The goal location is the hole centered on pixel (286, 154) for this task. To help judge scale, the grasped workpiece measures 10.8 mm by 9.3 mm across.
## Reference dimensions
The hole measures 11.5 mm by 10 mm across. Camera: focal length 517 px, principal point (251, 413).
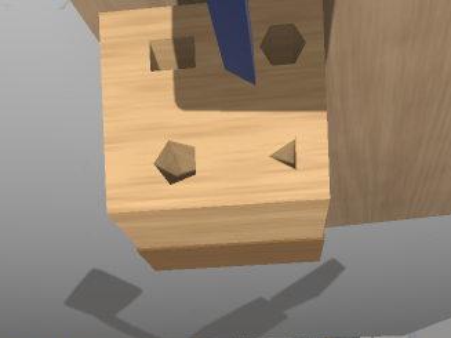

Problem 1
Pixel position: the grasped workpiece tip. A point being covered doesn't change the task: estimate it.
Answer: (244, 67)
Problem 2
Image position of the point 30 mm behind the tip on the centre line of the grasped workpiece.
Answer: (236, 17)
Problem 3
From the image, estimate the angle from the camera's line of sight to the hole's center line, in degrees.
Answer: 26.2°
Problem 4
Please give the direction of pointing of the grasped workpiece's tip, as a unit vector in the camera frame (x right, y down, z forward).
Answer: [0.06, -0.24, 0.97]
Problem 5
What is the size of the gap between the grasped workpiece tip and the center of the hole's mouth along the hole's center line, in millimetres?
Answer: 37.3 mm
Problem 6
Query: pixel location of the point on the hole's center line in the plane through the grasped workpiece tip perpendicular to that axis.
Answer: (286, 93)
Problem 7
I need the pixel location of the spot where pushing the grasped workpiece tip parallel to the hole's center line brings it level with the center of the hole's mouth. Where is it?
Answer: (252, 132)
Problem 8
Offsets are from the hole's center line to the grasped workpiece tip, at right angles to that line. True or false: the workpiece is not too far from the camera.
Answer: False
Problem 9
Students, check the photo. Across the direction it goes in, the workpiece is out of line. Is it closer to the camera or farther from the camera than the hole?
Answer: Farther
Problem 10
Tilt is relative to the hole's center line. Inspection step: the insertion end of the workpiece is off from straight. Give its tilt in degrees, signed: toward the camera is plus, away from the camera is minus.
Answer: -13.2°
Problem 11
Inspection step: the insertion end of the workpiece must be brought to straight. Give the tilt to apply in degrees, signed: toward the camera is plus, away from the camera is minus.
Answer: 13.2°
